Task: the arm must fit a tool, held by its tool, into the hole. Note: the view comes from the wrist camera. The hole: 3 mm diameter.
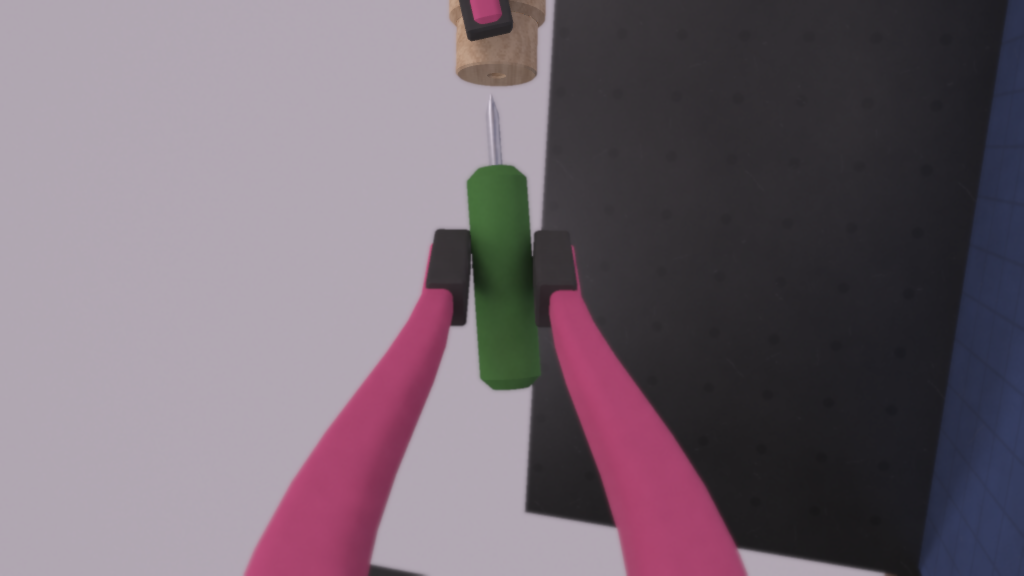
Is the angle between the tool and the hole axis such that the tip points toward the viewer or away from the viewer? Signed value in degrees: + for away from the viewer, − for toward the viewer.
-0.3
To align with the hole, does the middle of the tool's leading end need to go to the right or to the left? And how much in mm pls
right, 1.0 mm
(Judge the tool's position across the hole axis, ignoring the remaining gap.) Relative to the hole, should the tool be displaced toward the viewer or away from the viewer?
Away from the viewer
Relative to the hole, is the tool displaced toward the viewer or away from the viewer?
Toward the viewer
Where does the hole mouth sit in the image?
[496, 75]
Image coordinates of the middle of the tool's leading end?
[490, 93]
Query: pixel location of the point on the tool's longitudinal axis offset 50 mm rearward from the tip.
[510, 384]
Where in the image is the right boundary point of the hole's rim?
[504, 75]
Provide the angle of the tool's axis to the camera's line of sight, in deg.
75.2 deg
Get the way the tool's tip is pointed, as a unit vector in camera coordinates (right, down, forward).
[-0.07, -1.00, 0.02]
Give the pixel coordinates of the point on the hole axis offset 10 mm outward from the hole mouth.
[495, 126]
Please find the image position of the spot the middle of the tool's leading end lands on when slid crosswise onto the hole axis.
[495, 120]
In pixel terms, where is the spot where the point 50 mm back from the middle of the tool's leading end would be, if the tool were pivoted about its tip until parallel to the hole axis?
[486, 385]
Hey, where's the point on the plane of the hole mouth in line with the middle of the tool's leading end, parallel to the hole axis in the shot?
[491, 43]
